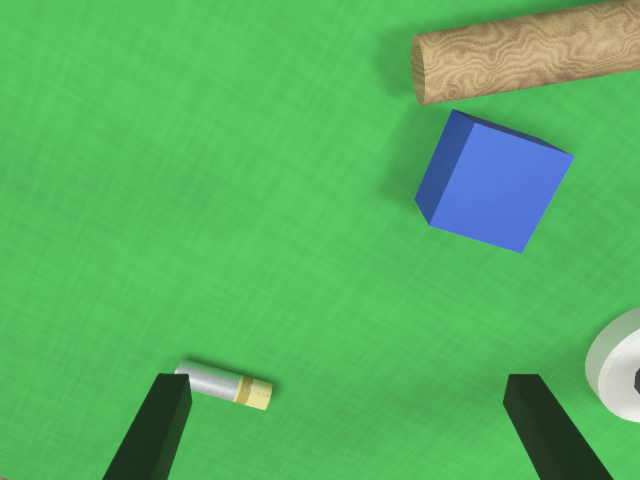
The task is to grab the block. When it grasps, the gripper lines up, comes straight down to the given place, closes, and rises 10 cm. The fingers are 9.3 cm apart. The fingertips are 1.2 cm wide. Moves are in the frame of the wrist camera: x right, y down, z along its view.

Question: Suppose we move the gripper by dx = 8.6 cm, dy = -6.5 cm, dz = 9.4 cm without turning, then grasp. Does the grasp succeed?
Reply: No
